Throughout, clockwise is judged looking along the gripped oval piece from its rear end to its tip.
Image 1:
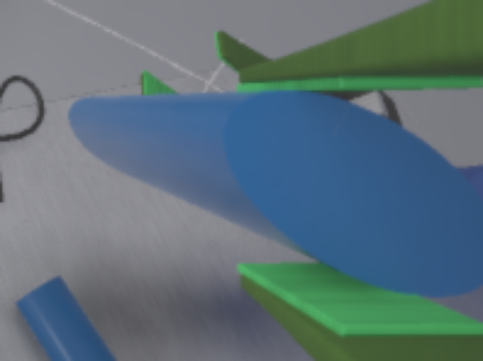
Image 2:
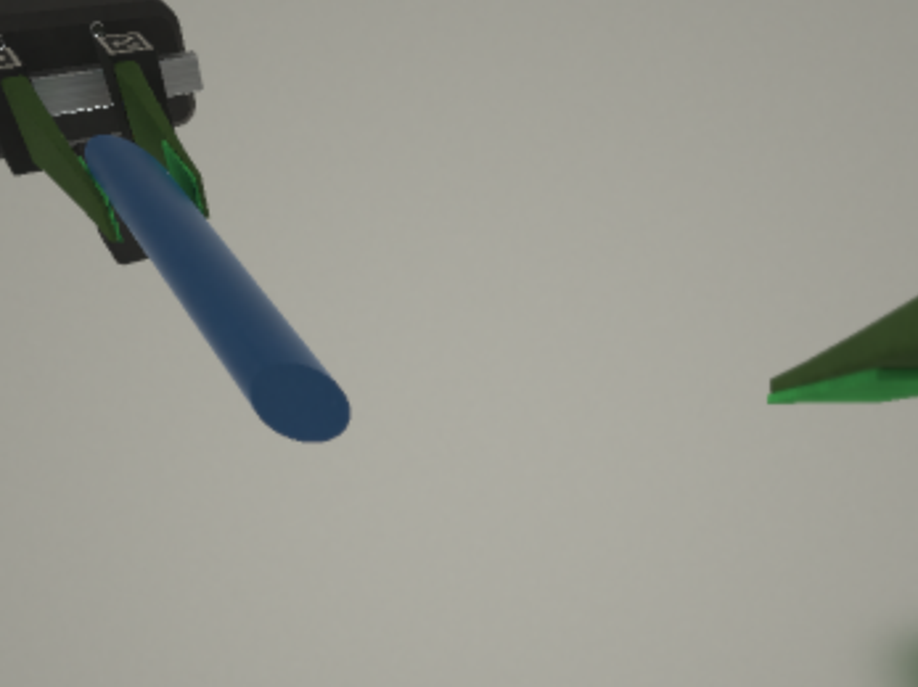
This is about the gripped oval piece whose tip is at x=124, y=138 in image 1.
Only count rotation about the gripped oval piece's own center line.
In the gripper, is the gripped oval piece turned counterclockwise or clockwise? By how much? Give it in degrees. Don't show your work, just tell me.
31.2° clockwise
